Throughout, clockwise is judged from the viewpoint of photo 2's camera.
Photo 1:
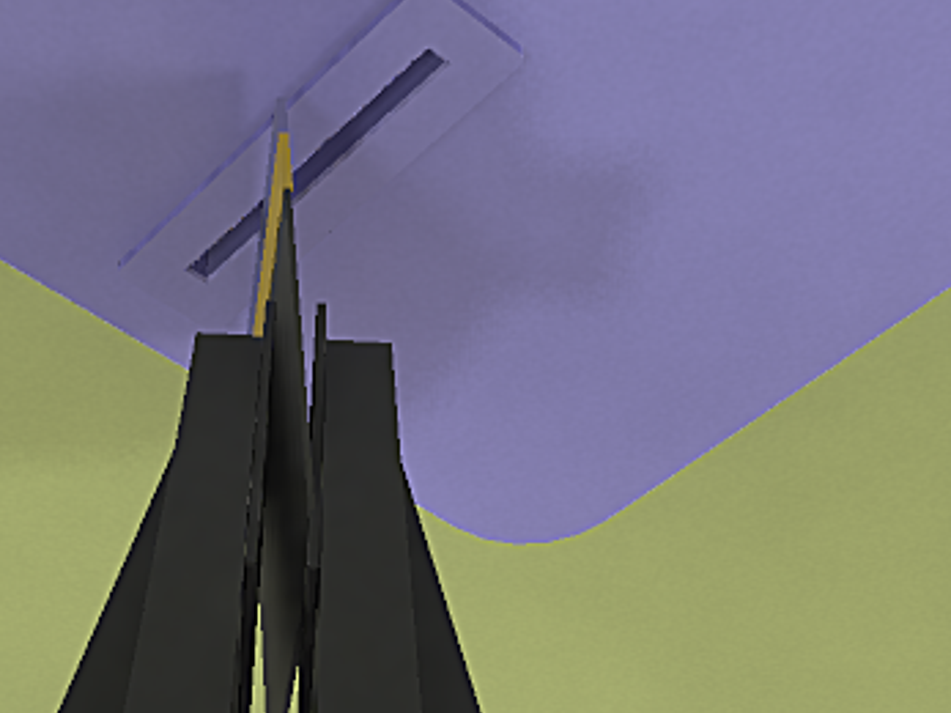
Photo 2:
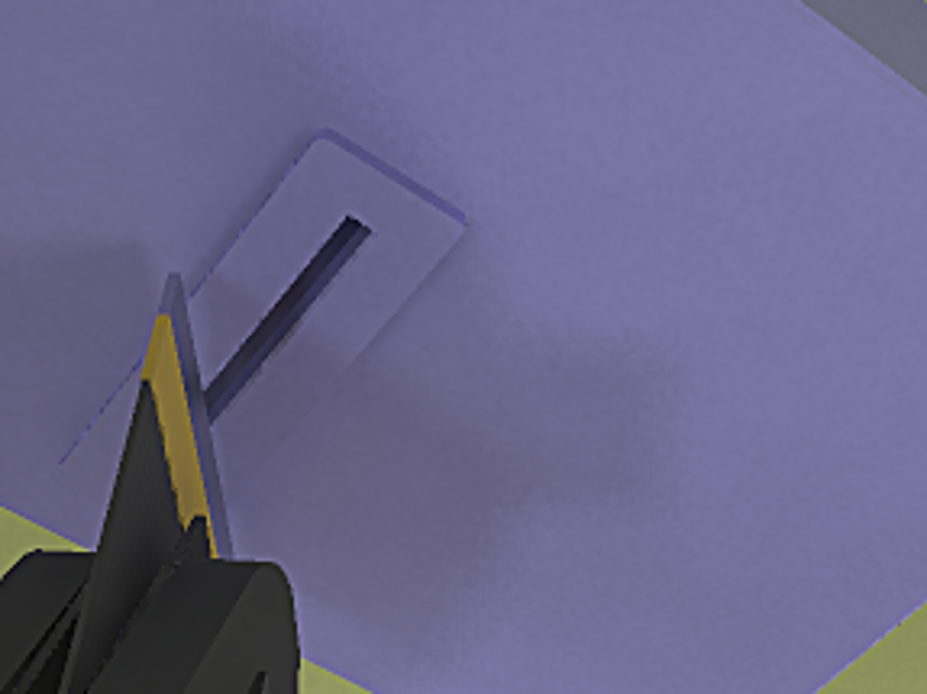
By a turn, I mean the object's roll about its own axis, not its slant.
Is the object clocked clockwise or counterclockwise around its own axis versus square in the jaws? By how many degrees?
4 deg clockwise
